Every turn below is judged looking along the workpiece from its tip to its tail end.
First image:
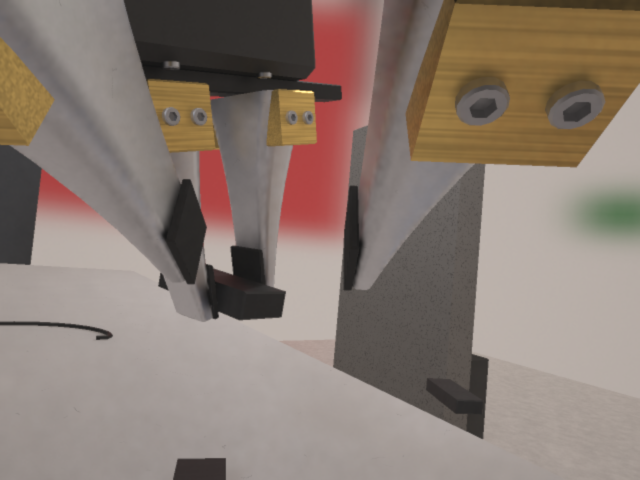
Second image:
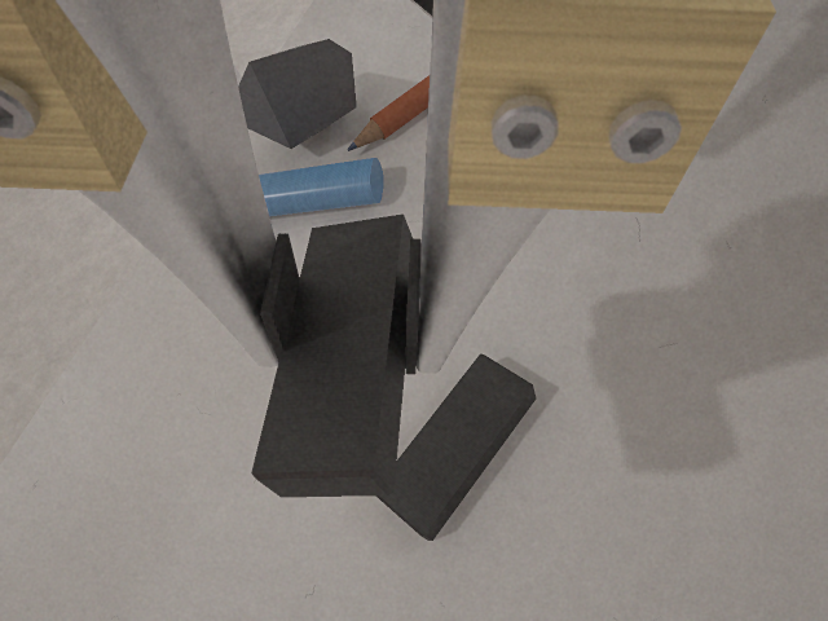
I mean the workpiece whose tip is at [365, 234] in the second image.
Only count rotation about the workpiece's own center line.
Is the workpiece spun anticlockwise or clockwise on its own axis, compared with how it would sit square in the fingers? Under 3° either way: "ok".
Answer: Clockwise
